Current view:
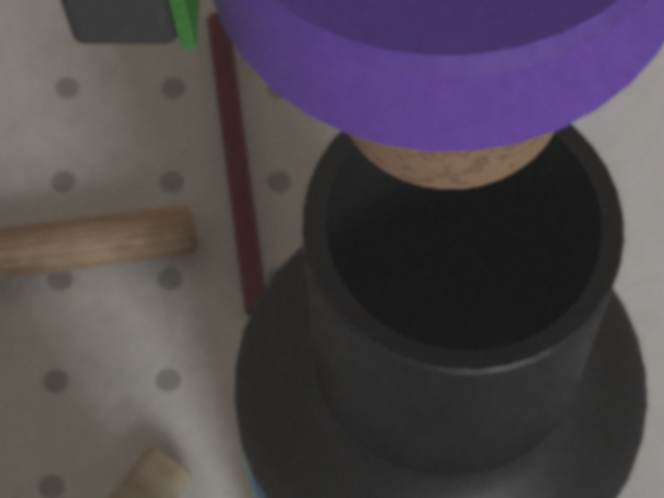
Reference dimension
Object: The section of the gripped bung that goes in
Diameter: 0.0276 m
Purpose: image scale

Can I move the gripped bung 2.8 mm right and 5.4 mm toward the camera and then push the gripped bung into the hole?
Not yet. Tilt the gripped bung's back end 3.7° right, pivoting on its leading end. Then make that move, and guide it straight in.
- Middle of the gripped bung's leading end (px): [451, 85]
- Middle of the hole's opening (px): [464, 222]
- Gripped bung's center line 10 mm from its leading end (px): [450, 16]
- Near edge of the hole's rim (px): [450, 349]
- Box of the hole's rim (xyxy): [326, 101, 601, 349]
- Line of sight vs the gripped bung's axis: 33.7°
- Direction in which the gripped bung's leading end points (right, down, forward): [0.01, 0.26, 0.96]
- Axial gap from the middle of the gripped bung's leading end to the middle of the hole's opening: 14.9 mm
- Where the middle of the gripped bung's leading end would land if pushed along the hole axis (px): [442, 171]
